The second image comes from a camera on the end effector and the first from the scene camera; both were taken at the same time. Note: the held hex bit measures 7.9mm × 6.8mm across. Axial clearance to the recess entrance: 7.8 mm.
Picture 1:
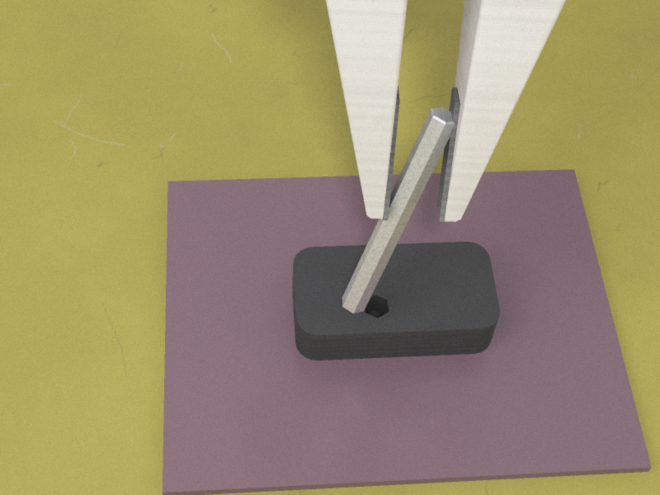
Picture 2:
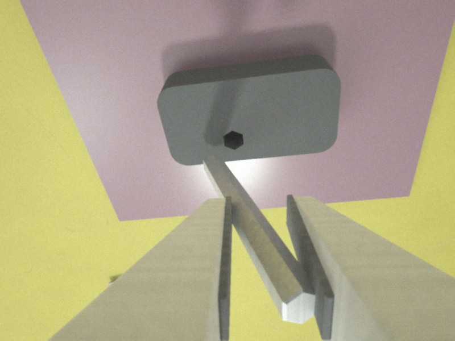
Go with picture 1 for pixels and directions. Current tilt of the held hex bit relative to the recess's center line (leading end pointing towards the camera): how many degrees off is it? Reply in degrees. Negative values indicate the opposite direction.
15.6

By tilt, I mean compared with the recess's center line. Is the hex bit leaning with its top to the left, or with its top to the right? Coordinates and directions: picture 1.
Top to the right

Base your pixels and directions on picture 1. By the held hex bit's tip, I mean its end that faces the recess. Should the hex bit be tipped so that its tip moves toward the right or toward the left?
Its tip should move toward the right.

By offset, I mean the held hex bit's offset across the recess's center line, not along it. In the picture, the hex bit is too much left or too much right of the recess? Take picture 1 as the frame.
Too much left

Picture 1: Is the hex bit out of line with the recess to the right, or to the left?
left

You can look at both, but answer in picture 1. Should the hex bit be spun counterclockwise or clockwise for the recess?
Counterclockwise

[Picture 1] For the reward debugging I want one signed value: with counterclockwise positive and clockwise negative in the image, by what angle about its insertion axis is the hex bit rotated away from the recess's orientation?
-5.1°

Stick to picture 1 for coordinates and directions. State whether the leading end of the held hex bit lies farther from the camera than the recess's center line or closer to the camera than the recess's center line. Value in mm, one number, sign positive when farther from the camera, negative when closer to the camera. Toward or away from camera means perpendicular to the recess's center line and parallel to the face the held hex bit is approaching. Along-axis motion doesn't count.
-5.7

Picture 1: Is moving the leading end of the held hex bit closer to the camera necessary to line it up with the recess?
no
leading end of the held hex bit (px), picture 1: (352, 305)
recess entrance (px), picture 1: (376, 306)
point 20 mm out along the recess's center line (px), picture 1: (381, 271)
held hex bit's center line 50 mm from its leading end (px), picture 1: (411, 182)
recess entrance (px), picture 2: (233, 140)
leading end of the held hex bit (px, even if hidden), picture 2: (212, 162)
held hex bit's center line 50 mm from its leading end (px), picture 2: (256, 233)
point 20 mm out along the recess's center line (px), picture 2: (233, 170)
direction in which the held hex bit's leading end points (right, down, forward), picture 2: [-0.25, -0.35, 0.90]
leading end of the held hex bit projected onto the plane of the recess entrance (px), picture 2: (213, 151)
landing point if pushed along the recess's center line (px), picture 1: (350, 318)

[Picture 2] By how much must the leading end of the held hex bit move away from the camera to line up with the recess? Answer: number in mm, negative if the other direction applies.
-5.5

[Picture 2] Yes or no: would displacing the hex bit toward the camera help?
Yes
